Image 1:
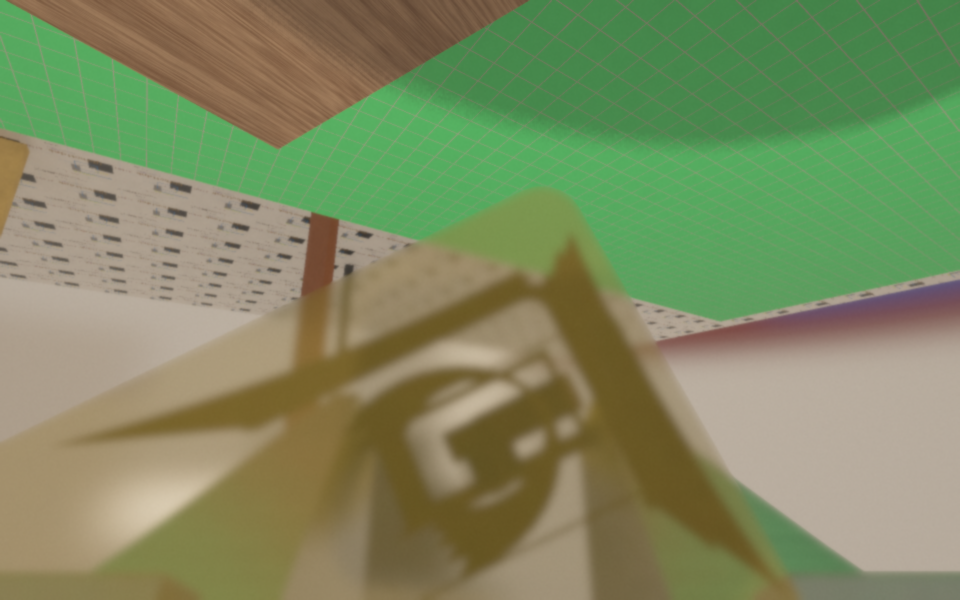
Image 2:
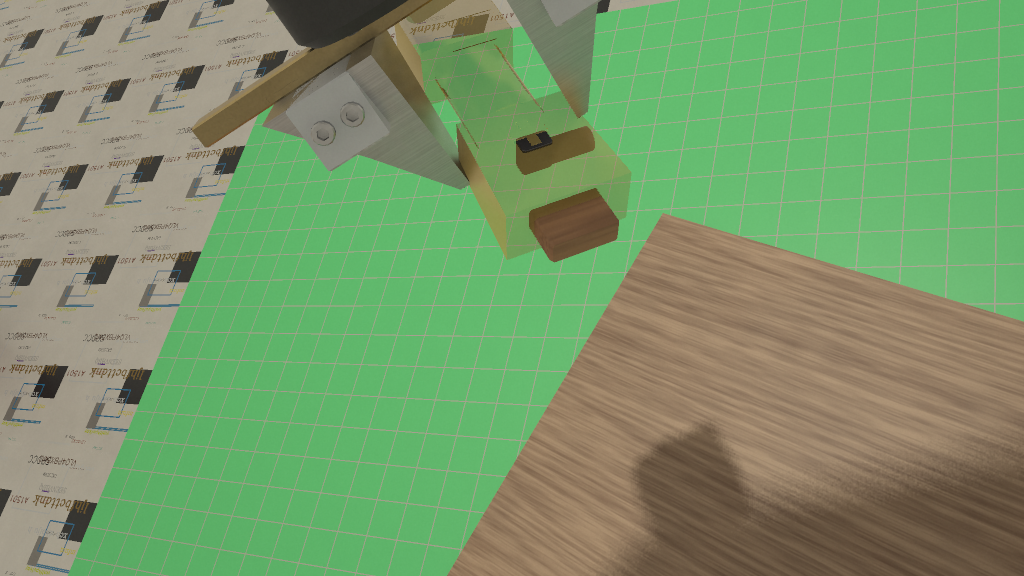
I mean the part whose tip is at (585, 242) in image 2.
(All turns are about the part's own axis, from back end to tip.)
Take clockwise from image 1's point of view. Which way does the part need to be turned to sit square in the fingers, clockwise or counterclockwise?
clockwise
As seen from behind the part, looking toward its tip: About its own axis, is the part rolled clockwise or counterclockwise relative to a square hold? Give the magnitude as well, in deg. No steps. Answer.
counterclockwise, 25 degrees
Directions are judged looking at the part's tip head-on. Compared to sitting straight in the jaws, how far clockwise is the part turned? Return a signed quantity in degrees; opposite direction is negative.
25
